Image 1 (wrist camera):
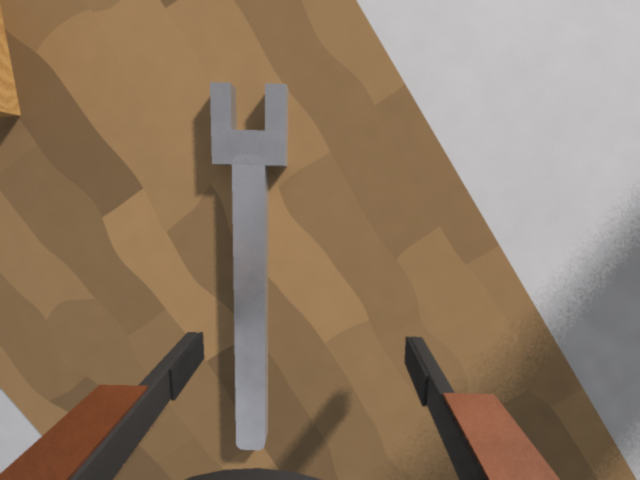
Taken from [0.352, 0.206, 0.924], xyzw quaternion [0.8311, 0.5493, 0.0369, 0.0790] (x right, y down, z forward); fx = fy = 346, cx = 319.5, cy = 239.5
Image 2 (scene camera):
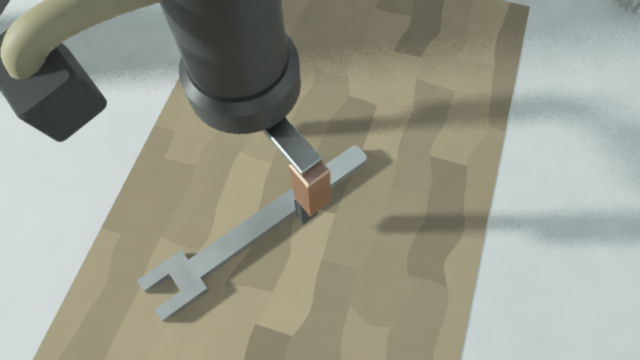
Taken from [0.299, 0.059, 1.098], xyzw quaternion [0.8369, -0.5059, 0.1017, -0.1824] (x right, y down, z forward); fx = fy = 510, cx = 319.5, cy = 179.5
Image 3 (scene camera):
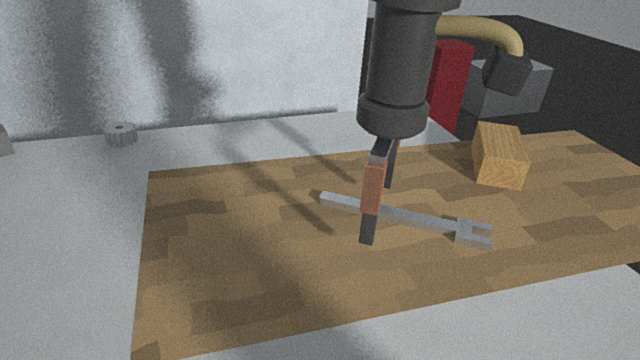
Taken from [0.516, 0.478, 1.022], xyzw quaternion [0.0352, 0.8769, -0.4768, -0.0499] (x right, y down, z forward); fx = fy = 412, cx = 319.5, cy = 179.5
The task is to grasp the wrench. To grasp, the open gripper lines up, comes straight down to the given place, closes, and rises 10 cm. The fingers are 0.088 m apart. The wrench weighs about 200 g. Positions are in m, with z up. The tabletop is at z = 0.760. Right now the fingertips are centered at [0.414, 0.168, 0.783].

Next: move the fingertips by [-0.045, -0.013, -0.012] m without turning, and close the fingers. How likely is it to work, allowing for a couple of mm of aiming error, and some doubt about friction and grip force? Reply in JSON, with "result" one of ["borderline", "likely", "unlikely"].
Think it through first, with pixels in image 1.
Open fingertips: [144, 257] and [336, 260]
Their height above the table: 0.011 m
Way in: clear.
Between the pads: nothing. They close 0.002 m short of it.
Answer: {"result": "unlikely"}
